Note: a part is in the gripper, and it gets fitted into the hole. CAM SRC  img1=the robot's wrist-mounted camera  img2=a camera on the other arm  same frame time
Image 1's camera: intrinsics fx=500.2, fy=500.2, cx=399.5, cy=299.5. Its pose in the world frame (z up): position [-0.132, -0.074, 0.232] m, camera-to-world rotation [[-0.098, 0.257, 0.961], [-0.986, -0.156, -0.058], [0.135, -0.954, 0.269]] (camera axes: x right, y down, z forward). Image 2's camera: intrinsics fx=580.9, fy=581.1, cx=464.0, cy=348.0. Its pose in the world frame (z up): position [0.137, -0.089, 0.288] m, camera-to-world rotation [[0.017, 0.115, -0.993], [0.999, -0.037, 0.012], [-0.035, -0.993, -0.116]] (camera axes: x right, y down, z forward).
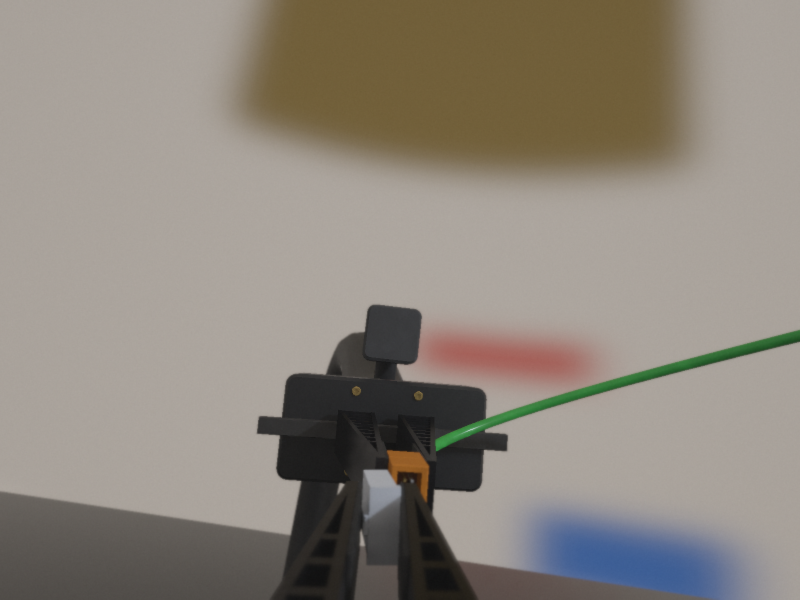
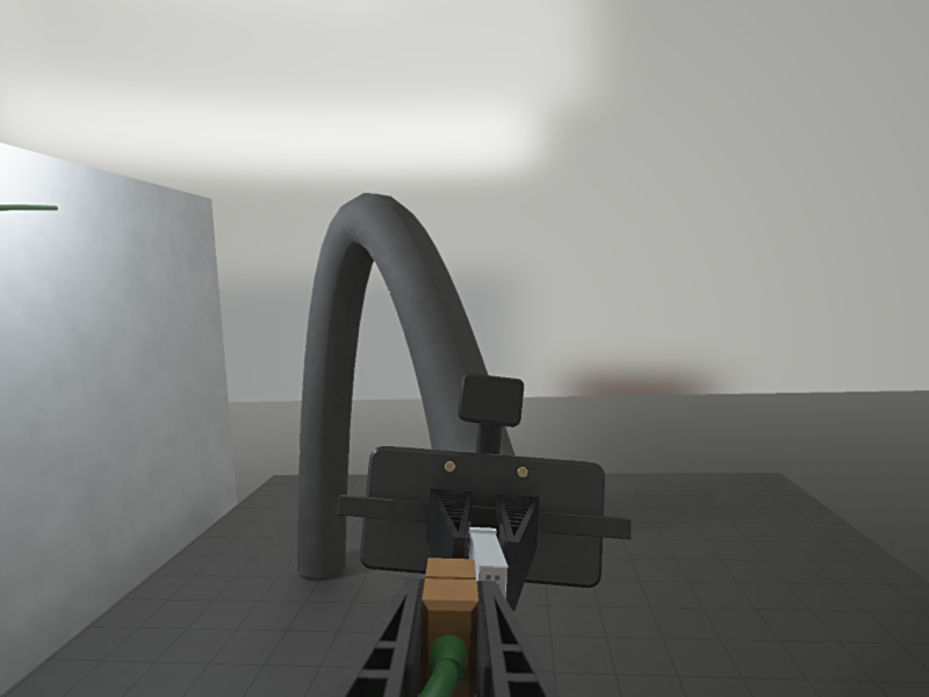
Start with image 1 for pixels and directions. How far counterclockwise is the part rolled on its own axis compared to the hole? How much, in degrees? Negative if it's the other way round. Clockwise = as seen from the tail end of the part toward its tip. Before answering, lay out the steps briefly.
Across its tip, its midline runs from [362, 498] to [386, 498]
Matched to the hole, that would run from [362, 497] to [385, 498]
So it's rolled about 2° counterclockwise
=> 2
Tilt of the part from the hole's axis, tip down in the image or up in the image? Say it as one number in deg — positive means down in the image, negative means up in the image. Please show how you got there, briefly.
Tip at [374, 498]
20 mm back along its center line: [381, 519]
If it were straight, that would be at [376, 520]
The difference has a component of 1.4 px up in the image
At about 4.5 px/mm, that's 1.4 / 4.5 = 0.3 mm
Its tail end leans asin(0.3 / 20) = 1° that way, so its tip points down in the image
=> 1
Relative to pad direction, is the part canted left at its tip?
yes
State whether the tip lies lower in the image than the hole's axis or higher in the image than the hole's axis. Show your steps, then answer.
Tip at [374, 498], hole at [407, 500]
Gap along the axis ≈ 0.5 mm
Pushed straight in, it lands at [374, 497]
Its miss has a component of 3.7 px up in the image
Scale that way ≈ 3.81 px/mm
Offset = 3.7 / 3.81 = 1.0 mm
=> higher
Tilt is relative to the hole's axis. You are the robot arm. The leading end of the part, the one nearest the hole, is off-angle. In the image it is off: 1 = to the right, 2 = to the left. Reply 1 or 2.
2
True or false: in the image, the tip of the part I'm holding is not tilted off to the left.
False
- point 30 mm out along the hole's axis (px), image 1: [420, 538]
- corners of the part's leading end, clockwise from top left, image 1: [363, 469], [387, 469], [384, 527], [360, 527]
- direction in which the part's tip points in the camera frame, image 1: [-0.14, 0.15, 0.98]
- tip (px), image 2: [491, 599]
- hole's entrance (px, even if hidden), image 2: [450, 600]
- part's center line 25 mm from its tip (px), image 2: [480, 558]
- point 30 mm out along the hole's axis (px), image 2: [451, 555]
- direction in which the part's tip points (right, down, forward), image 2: [0.07, 0.01, -1.00]
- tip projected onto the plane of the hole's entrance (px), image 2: [491, 600]
